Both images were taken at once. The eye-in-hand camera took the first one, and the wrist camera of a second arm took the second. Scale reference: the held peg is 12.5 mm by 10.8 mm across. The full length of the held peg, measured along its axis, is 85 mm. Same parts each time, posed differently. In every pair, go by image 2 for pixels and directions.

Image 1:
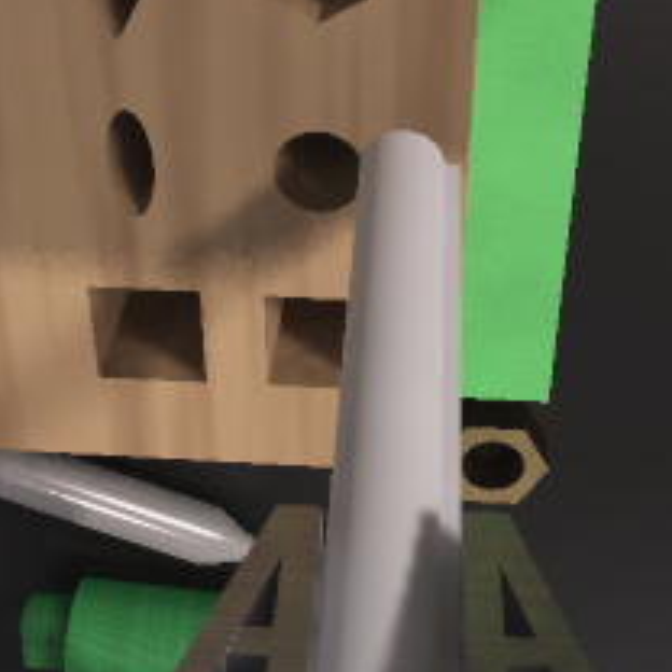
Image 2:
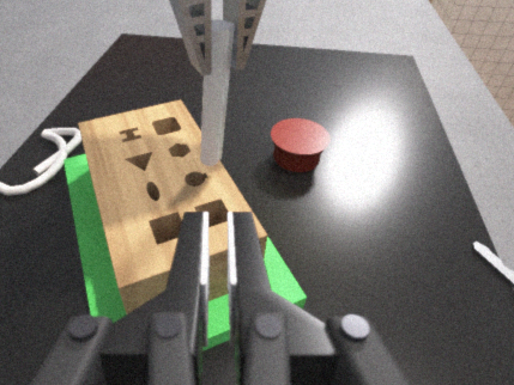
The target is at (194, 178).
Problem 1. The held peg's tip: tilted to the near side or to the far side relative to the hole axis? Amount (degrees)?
5° to the far side
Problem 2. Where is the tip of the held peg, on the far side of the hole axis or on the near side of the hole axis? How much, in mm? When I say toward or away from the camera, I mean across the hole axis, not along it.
8.9 mm to the far side
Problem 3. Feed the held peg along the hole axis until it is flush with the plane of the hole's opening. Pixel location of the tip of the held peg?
(209, 168)
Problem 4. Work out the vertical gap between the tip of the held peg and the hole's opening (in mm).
7.1

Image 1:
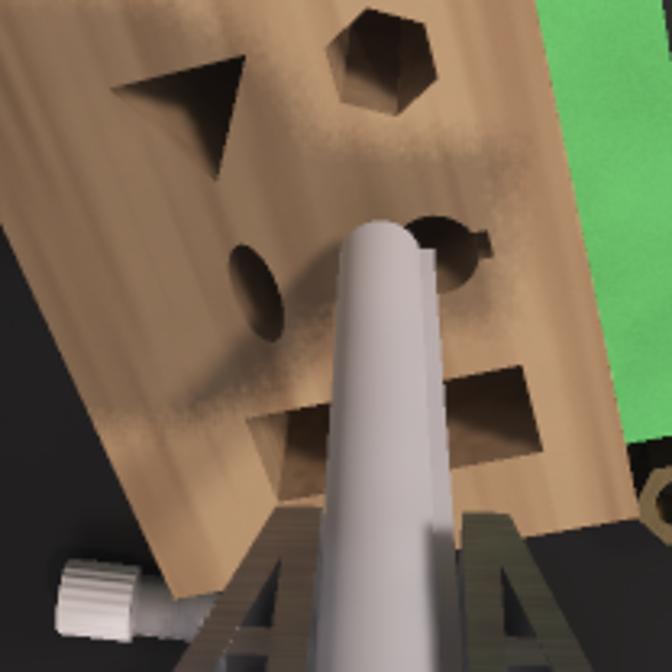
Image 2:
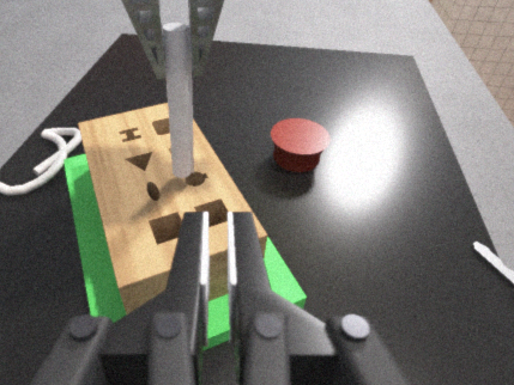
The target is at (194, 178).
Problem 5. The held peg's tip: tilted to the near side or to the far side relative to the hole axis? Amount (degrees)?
3° to the near side
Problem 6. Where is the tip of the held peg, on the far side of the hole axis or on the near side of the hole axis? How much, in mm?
1.9 mm to the far side
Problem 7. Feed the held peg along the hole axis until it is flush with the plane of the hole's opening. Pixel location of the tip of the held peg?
(182, 177)
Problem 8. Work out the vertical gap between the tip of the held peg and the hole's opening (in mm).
4.7

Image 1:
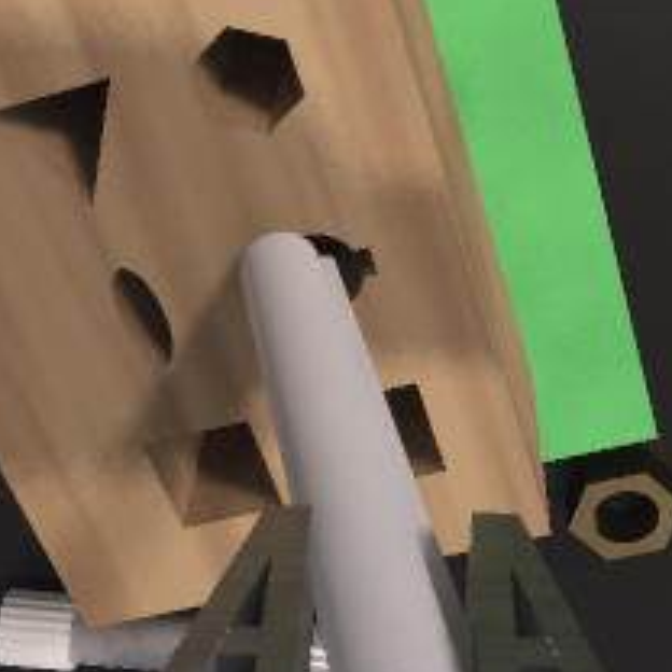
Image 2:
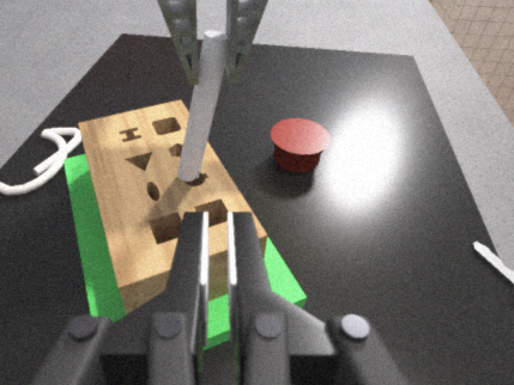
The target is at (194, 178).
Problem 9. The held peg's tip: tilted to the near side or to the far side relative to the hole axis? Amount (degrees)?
3° to the near side
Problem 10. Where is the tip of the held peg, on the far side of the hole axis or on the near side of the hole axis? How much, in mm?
1.6 mm to the far side
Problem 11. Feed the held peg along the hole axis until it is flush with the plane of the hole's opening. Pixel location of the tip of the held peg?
(186, 177)
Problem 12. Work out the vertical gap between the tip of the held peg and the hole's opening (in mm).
1.7

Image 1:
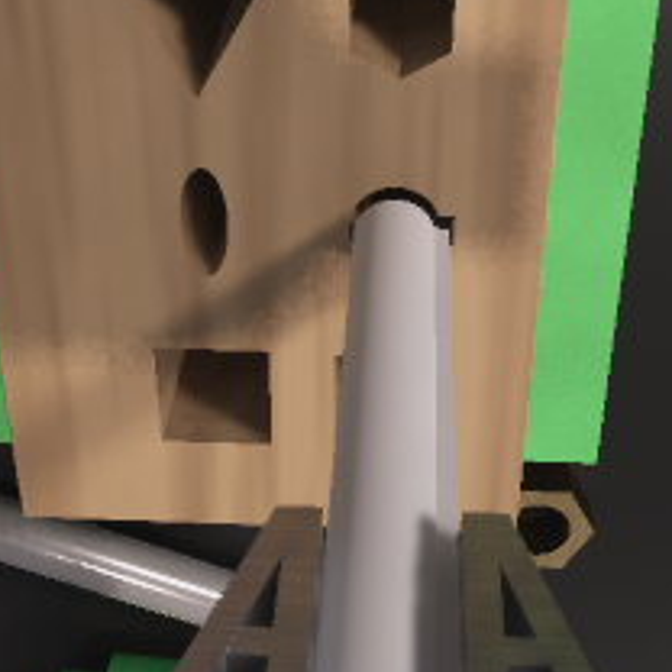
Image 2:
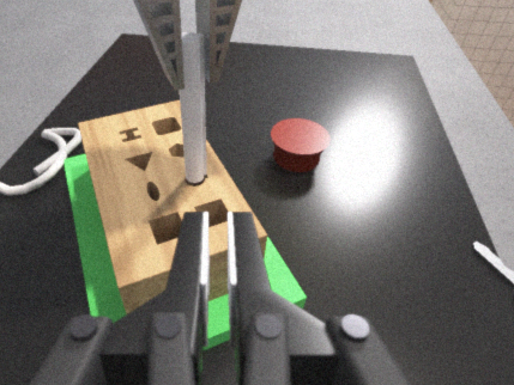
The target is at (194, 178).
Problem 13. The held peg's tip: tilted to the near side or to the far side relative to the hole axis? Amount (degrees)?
0°
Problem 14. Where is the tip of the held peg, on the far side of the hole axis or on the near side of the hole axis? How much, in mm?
0.0 mm
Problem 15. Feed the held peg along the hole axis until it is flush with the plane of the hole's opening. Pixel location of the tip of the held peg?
(194, 178)
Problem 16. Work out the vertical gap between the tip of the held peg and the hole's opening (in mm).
2.2
